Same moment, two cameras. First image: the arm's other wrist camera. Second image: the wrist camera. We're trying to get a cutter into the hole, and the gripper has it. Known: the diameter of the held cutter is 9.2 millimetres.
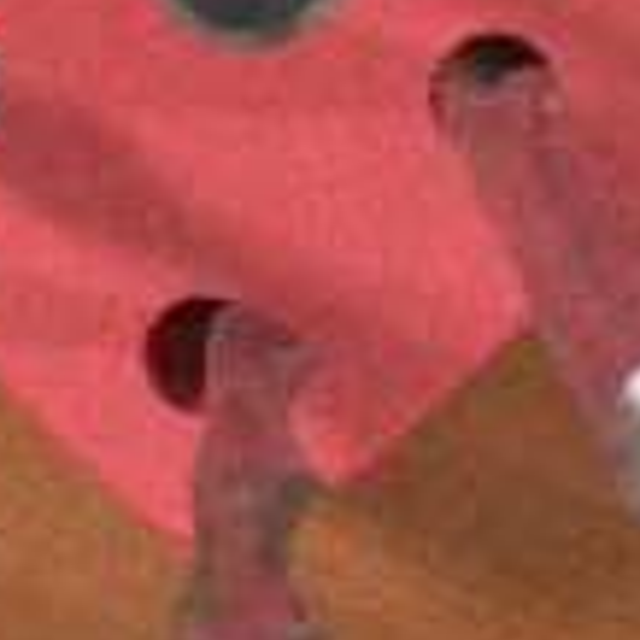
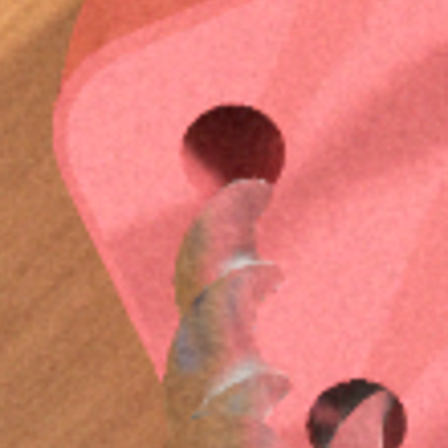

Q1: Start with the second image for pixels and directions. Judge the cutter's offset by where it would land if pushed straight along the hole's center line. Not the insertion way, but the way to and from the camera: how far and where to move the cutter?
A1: 5 mm closer to the camera
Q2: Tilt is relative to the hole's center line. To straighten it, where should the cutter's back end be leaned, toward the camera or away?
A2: It should be leaned away from the camera.
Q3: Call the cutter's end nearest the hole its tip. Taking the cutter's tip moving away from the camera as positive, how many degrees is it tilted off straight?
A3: 3°
